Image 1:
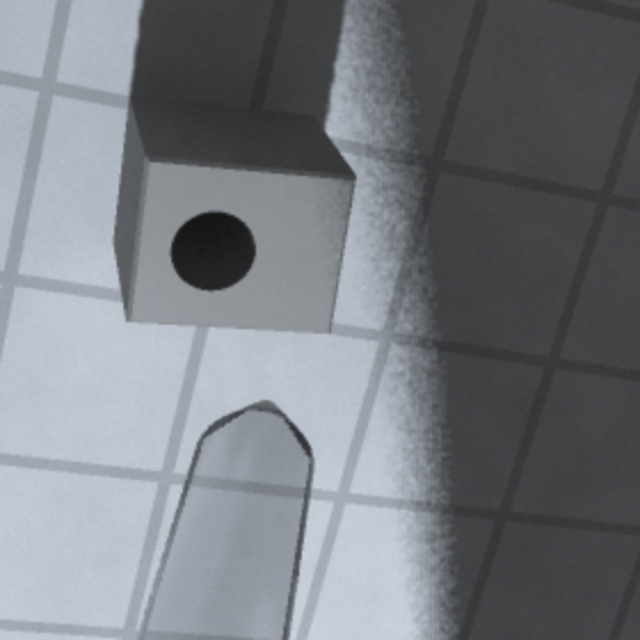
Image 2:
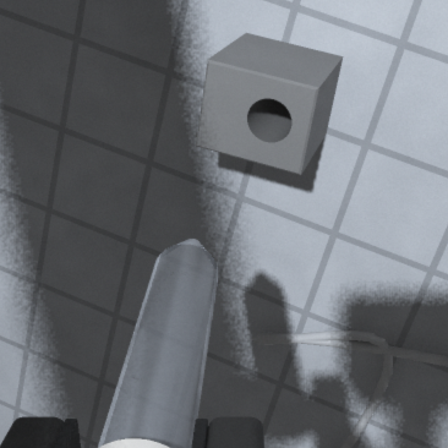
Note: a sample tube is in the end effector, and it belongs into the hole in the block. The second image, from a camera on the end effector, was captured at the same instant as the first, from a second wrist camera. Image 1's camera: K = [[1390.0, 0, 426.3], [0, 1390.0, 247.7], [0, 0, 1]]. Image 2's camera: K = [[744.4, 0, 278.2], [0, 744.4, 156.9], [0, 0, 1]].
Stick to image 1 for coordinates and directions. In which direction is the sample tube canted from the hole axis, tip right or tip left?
right
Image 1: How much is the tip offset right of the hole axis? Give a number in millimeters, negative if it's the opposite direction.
-0.5
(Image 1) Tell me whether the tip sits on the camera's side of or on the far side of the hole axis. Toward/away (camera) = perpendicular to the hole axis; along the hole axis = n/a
camera's side
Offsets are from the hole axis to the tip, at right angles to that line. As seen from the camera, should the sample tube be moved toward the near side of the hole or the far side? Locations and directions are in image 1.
far
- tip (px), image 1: [265, 412]
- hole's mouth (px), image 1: [213, 251]
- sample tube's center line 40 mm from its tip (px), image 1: [227, 582]
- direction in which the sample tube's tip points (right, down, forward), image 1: [0.00, -0.36, 0.93]
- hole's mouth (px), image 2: [269, 120]
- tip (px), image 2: [192, 245]
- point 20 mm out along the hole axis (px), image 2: [252, 139]
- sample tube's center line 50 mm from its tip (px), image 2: [164, 366]
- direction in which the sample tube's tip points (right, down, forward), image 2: [0.00, -0.36, 0.93]
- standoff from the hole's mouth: 81.5 mm
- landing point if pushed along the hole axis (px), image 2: [275, 139]
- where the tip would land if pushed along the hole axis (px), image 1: [199, 219]
